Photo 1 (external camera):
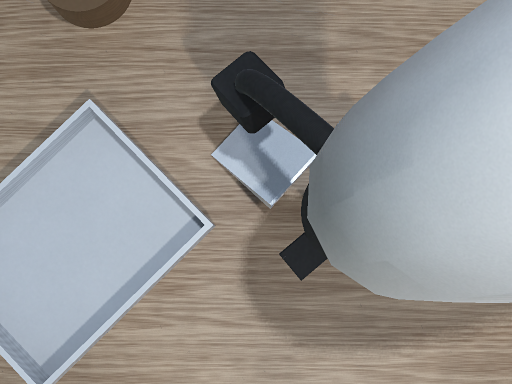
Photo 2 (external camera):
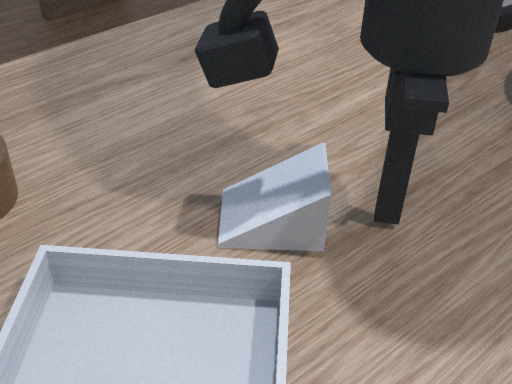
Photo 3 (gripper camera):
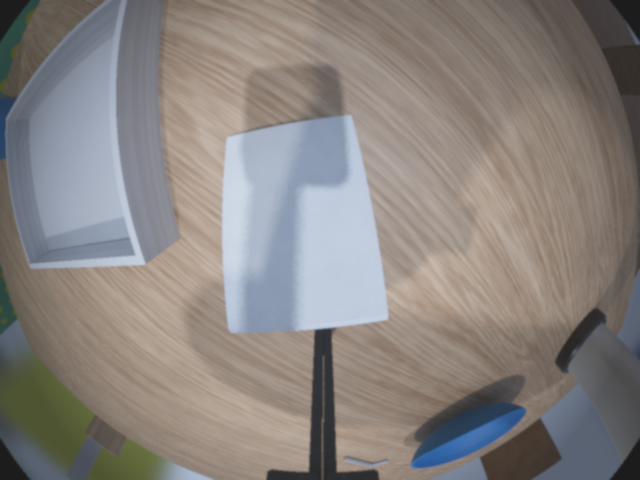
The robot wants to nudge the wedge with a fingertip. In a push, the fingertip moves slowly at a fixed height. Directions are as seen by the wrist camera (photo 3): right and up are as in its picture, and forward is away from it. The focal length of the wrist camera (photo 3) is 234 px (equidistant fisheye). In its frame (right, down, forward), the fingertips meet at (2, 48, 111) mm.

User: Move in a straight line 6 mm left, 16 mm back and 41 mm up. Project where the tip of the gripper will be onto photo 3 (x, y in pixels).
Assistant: (308, 257)

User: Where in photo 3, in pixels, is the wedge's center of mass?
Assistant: (300, 230)

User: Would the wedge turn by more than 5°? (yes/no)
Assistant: no

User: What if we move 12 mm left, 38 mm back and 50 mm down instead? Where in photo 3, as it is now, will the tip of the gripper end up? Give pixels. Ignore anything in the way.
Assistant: (295, 457)

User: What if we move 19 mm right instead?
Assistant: (360, 334)
